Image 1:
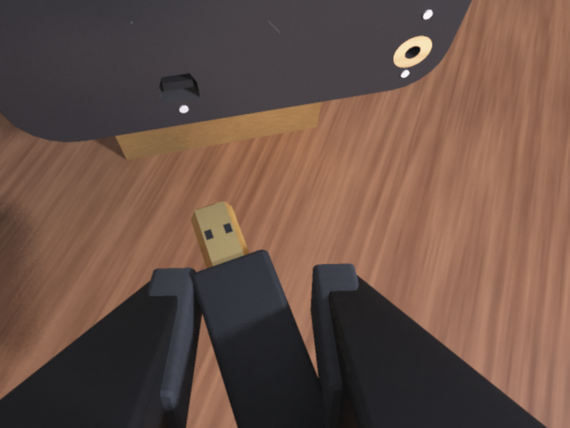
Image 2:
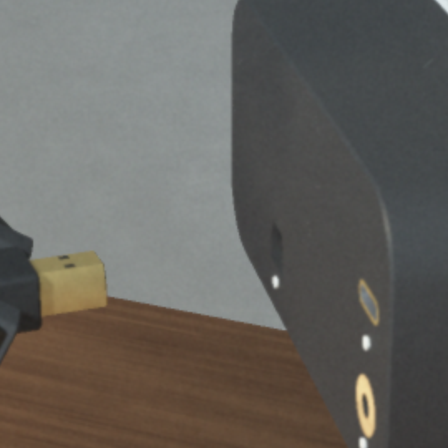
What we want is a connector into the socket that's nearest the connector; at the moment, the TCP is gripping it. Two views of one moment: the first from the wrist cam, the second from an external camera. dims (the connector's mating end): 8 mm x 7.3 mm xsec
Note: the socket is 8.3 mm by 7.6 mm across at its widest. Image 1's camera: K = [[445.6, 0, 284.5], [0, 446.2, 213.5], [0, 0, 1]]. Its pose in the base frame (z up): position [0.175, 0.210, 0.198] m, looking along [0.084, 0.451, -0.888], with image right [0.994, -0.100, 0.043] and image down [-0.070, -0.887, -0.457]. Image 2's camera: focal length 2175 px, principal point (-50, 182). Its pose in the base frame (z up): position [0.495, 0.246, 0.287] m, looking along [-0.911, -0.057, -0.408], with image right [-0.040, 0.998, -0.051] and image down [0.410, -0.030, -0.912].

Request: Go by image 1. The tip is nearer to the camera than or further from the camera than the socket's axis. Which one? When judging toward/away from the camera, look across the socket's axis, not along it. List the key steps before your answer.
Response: Image 1: tip at (211, 213), socket at (178, 88)
Image 2: tip at (100, 276), socket at (277, 247)
Let g be the gap along the axis, d the offset away from image 1's camera, and s the offset to the right in image 1
s ≈ 1.8 mm
In image 1 it looks 23.2 mm out along the axis: 0.72 g + 0.69 d - 0.01 s = 23.2
In image 2 it looks 2.2 mm across the axis (down is positive): 0.88 d + 0.47 s = 2.2
Solving: g = 30.8 mm, d = 1.5 mm
So: Further
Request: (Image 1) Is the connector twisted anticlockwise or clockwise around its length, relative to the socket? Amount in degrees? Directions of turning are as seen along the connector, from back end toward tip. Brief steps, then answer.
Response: Across its tip, its midline runs from (191, 220) to (231, 207)
Matched to the socket, that would run from (190, 220) to (231, 207)
So it's rolled about 1° anticlockwise
So: Anticlockwise, 1°
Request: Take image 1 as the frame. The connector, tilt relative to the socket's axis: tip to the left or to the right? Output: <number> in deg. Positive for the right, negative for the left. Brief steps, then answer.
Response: Tip at (211, 213)
30 mm back along its center line: (266, 369)
If it were straight, that would be at (243, 376)
The difference has a component of 24.2 px to the right
At about 6.29 px/mm, that's 24.2 / 6.29 = 3.8 mm
Its back end leans asin(3.8 / 30) = 7° that way, so its tip points to the left
So: -7
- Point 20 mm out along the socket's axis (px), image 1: (192, 164)
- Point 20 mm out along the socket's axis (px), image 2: (160, 258)
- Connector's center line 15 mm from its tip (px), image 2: (13, 289)
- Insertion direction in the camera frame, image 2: [0.99, -0.09, 0.07]
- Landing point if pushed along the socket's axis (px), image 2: (279, 260)
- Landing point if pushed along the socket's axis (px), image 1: (187, 91)
